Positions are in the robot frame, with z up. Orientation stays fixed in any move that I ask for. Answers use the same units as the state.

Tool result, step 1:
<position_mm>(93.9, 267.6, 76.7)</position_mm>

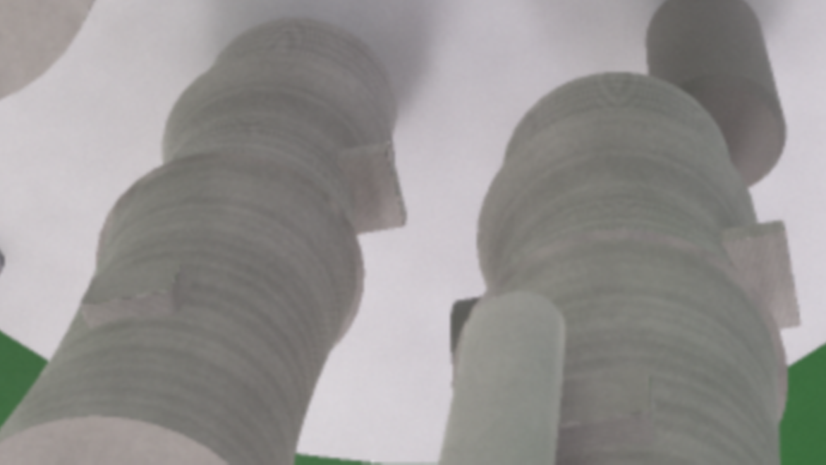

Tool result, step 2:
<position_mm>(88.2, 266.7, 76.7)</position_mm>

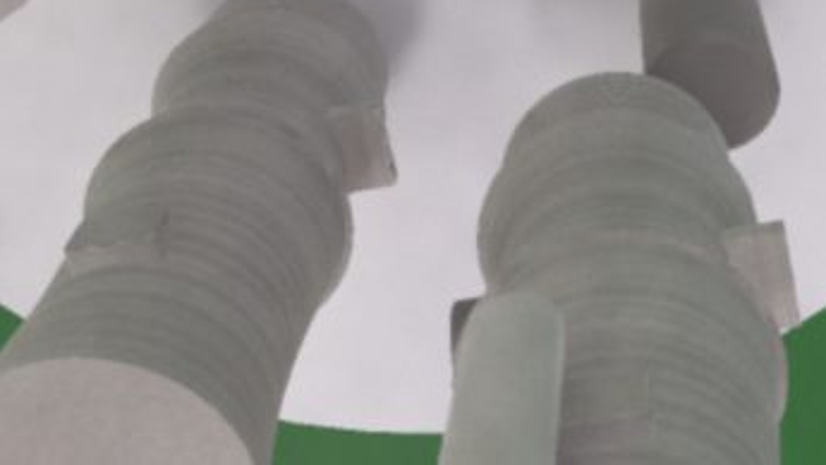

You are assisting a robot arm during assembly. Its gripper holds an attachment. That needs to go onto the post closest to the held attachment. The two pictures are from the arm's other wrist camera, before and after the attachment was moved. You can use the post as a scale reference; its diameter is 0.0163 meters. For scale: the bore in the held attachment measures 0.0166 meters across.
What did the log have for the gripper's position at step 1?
(93.9, 267.6, 76.7)

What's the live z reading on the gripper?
76.7 mm

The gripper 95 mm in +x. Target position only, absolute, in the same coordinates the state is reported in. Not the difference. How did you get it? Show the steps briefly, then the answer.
Now at (88.2, 266.7, 76.7)
Move by (95.0, 0.0, 0.0)
x: 88.2 + 95.0 = 183.2
y: 266.7 + 0.0 = 266.7
z: 76.7 + 0.0 = 76.7
So: (183.2, 266.7, 76.7)
